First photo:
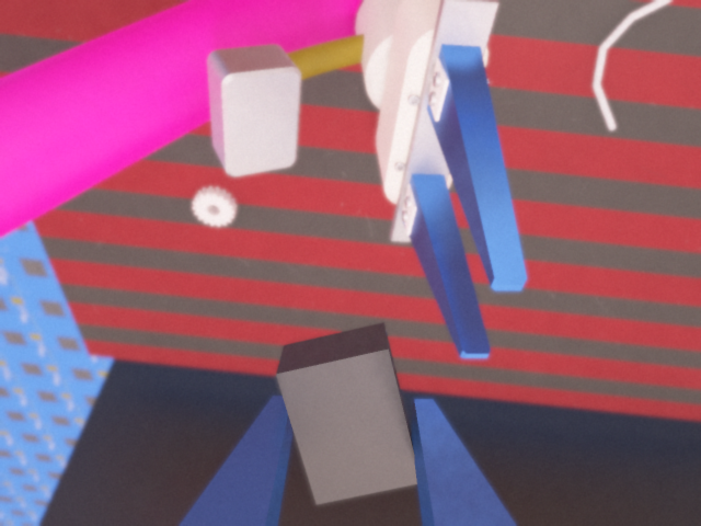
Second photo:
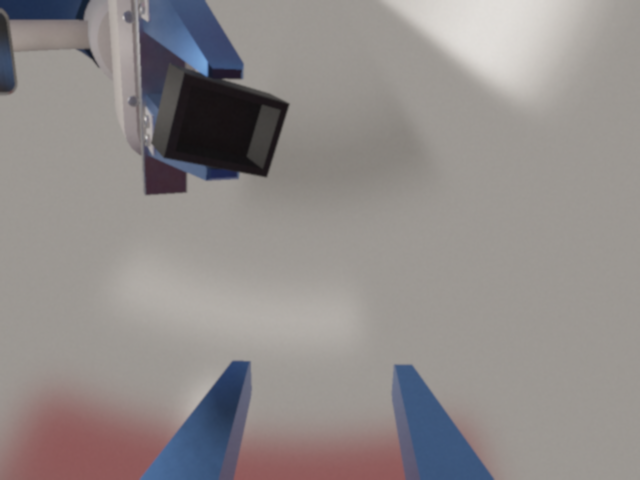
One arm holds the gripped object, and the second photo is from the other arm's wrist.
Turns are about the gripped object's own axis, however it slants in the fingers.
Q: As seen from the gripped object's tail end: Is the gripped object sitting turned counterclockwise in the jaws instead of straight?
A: yes
